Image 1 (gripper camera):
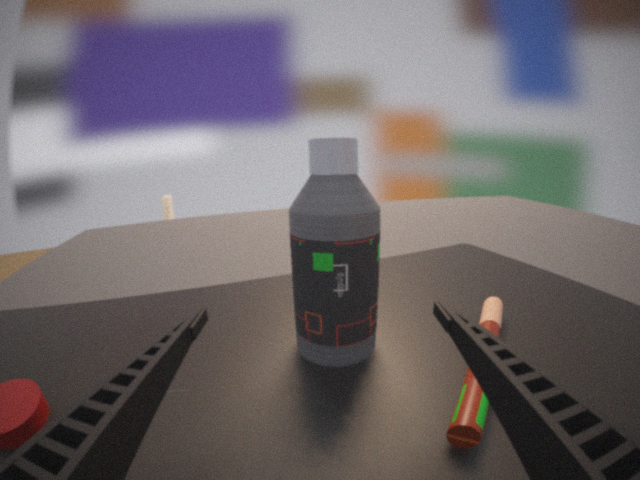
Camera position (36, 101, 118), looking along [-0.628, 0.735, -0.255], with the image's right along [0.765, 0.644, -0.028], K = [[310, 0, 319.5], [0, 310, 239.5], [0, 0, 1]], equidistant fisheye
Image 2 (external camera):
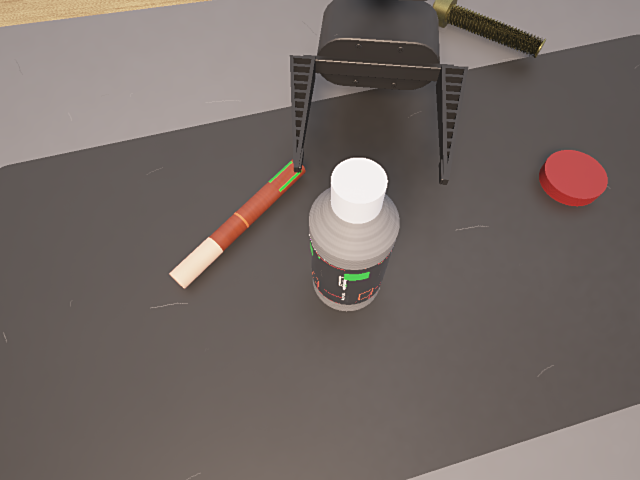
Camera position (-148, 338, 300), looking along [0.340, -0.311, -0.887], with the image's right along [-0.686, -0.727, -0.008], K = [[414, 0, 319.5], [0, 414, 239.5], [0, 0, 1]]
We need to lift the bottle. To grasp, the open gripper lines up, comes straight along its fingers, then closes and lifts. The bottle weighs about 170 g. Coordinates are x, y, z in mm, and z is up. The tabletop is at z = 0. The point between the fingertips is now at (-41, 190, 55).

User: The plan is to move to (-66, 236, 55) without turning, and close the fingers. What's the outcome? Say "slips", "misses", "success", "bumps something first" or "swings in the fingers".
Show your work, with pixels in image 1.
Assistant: Open fingertips: (252, 272) and (421, 266)
Their height above the table: 55 mm
Way in: clear.
The fingers overlap it by 19 mm from their tips.
Width at the pads: 49 mm
Once gripped, the pads press on it about 20° from head-on.
Weight: about 170 g
Center of mass: (335, 266)
The pads can hold that.
Answer: success

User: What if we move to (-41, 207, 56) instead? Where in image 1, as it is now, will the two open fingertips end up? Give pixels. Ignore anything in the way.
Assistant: (236, 299) and (445, 291)

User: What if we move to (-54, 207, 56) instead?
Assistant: (223, 291) and (421, 285)

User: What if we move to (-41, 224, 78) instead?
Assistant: (260, 246) and (459, 240)

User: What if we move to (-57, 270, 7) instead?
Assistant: (305, 326) and (443, 317)

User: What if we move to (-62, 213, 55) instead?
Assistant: (224, 286) and (411, 280)

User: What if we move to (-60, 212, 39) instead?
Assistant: (228, 314) and (411, 309)

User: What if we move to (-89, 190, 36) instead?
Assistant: (173, 315) and (346, 316)
